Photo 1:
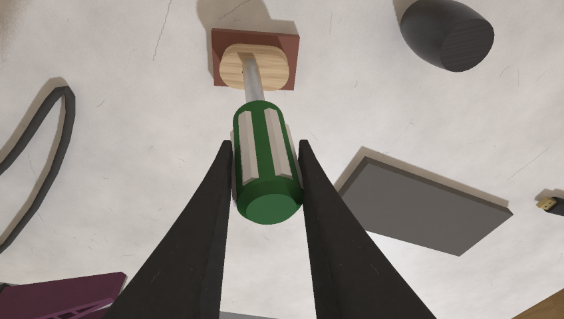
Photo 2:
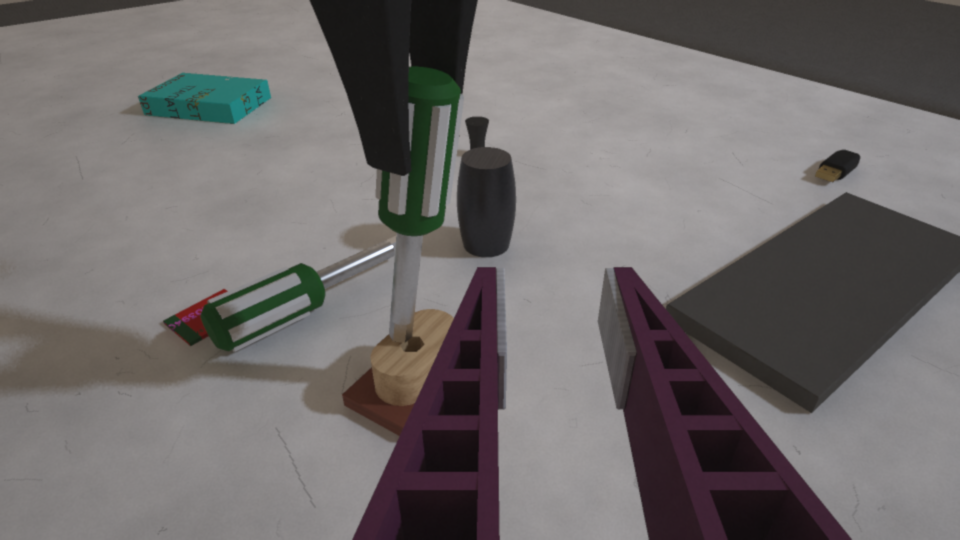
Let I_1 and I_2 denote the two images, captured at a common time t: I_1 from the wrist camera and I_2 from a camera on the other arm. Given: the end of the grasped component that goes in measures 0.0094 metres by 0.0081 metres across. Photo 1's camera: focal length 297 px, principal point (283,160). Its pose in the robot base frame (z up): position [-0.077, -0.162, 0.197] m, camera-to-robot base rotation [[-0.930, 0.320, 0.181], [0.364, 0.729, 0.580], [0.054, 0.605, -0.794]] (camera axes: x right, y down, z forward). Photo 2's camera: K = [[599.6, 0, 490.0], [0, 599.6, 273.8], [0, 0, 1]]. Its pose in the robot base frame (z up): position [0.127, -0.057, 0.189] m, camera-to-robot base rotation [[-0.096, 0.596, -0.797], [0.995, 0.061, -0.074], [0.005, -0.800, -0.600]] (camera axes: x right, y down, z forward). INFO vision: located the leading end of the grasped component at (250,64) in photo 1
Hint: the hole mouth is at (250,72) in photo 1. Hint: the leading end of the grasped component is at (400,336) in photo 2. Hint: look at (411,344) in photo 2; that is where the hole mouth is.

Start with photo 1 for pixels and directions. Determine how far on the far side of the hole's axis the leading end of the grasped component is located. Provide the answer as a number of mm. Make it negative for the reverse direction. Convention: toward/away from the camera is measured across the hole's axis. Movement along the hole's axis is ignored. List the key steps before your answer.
Photo 1: leading end at (250,64), hole at (250,72)
Photo 2: leading end at (400,336), hole at (411,344)
Let g be the gap along the axis, d the offset away from photo 1's camera, and s the offset to the right in photo 1
s ≈ -0.7 mm
In photo 1 it looks -4.4 mm out along the axis: 0.36 g + 0.93 d = -4.4
In photo 2 it looks 3.5 mm out along the axis: 0.73 g - 0.49 d + 0.48 s = 3.5
Solving: g = 1.7 mm, d = -5.4 mm
Answer: -5.4
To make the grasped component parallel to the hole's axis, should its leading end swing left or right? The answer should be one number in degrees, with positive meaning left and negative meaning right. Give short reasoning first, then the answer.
Leading end at (250,64)
50 mm back along its center line: (257,114)
If it were straight, that would be at (246,103)
The difference has a component of 12.3 px right
At about 2.21 px/mm, that's 12.3 / 2.21 = 5.6 mm
Its rear end leans asin(5.6 / 50) = 6° that way, so its leading end points left
Answer: -6
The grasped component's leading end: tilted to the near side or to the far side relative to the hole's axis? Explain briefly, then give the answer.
Leading end at (250,64)
50 mm back along its center line: (257,114)
If it were straight, that would be at (246,103)
The difference has a component of 10.2 px to the far side
At about 1.97 px/mm, that's 10.2 / 1.97 = 5.2 mm
Its rear end leans asin(5.2 / 50) = 6° that way, so its leading end points to the near side
Answer: Near side
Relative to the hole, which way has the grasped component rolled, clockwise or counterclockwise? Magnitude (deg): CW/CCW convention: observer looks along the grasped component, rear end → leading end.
0°
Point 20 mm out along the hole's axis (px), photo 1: (249,86)
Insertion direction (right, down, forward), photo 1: [-0.05, -0.61, 0.79]
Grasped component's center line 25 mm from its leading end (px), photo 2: (405,286)
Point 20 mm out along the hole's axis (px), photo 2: (408,305)
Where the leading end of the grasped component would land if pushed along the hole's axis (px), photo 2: (400,339)
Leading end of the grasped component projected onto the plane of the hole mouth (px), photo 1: (250,63)
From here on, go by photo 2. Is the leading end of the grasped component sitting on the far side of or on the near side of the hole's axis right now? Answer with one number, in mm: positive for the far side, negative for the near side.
3.4
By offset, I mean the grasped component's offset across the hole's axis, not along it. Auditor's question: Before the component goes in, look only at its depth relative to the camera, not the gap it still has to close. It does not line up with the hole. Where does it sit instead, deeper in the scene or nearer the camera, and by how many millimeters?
Deeper in the scene, 3.4 mm
